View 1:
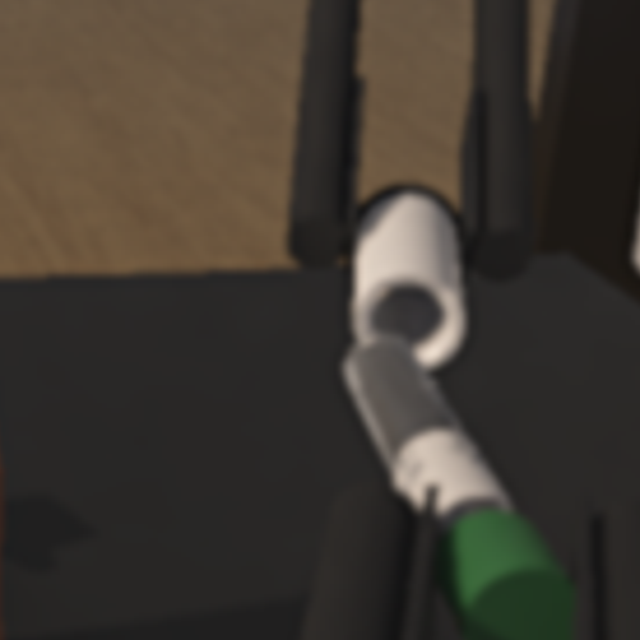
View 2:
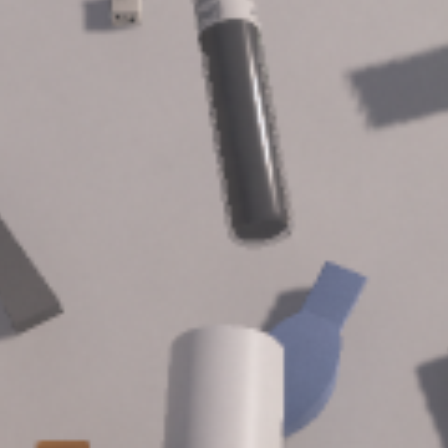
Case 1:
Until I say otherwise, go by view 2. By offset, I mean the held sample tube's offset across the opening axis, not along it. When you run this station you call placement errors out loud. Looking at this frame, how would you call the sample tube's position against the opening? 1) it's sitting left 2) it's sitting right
2

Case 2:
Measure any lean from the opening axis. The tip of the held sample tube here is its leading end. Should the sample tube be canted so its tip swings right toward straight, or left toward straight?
Left

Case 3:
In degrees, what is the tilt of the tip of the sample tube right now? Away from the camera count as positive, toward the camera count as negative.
+7°

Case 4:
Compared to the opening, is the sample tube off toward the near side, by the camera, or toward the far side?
Toward the near side, 2.0 mm.

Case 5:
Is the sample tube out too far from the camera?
No
